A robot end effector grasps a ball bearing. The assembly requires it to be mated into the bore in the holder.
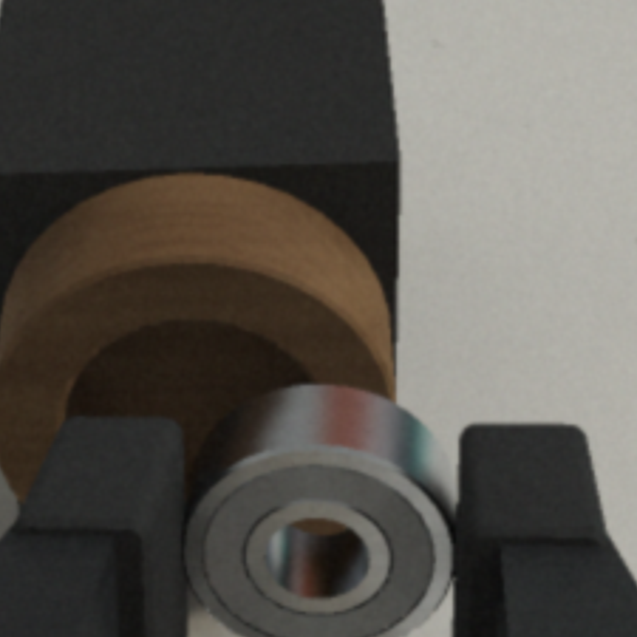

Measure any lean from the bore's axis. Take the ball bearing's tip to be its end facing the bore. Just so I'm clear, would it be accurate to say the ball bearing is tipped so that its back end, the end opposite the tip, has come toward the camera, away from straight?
Yes
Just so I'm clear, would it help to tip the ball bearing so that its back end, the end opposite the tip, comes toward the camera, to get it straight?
No
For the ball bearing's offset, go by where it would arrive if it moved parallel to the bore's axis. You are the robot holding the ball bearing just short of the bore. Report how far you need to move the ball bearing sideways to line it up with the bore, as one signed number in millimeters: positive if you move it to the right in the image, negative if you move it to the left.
-9.6 mm
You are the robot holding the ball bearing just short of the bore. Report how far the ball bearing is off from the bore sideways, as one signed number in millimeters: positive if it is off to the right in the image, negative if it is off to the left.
+9.6 mm
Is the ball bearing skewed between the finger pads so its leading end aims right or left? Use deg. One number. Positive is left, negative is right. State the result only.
0
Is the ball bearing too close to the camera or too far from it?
Too close
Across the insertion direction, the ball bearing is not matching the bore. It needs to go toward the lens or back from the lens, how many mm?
Back from the lens, 0.6 mm.
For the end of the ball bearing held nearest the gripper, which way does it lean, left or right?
left
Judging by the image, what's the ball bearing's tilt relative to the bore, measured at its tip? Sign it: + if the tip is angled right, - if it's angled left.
4°
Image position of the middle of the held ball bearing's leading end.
(322, 495)
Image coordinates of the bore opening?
(193, 432)
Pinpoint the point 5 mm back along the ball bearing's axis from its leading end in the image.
(319, 538)
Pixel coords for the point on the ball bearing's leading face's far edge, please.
(319, 596)
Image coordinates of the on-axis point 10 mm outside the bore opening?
(191, 517)
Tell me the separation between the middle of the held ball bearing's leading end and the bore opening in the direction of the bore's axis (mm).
8.4 mm
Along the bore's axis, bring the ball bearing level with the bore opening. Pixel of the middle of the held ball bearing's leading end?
(319, 424)
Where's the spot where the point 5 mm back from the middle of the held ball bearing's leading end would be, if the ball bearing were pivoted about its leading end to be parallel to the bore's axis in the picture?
(324, 540)
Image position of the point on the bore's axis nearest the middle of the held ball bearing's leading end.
(191, 503)
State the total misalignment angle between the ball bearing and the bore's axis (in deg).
5°
